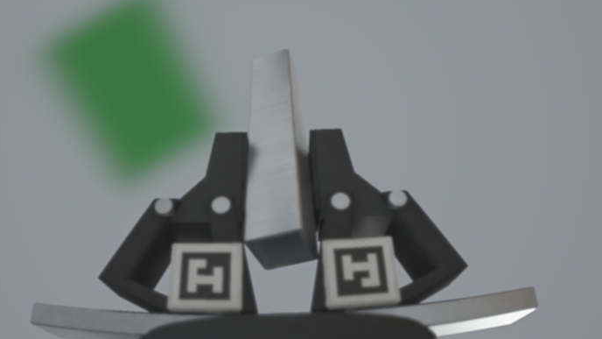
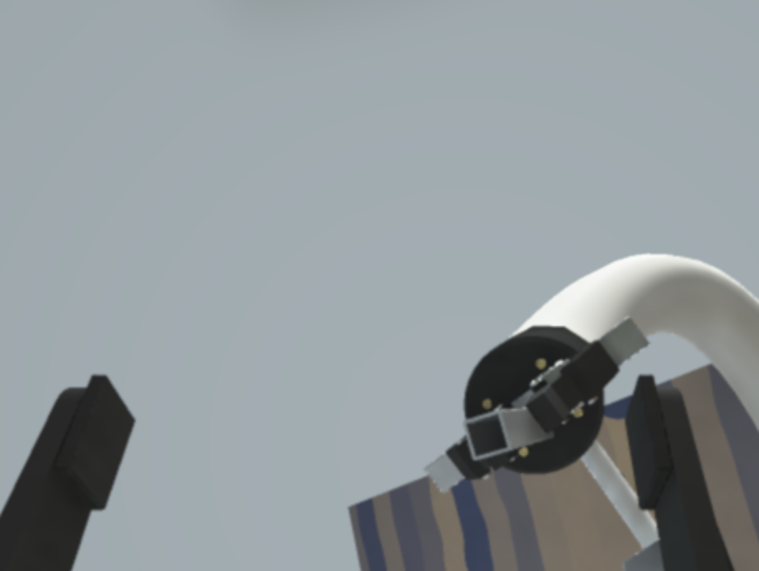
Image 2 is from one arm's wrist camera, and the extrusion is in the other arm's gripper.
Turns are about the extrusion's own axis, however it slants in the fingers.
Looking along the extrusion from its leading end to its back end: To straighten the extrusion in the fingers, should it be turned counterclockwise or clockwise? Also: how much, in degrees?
Counterclockwise, 19°
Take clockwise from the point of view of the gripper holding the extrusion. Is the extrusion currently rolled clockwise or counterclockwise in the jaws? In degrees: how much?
Counterclockwise, 19°
